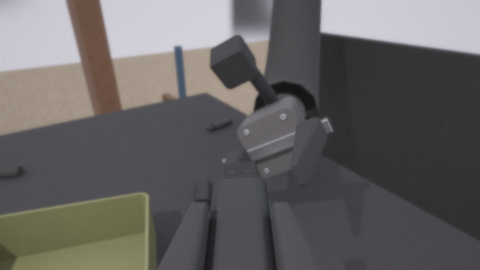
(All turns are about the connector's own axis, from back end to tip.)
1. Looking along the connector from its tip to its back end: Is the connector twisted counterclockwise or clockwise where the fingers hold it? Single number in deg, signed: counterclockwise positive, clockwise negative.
-6
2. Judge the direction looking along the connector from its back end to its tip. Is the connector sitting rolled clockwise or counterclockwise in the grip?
Counterclockwise
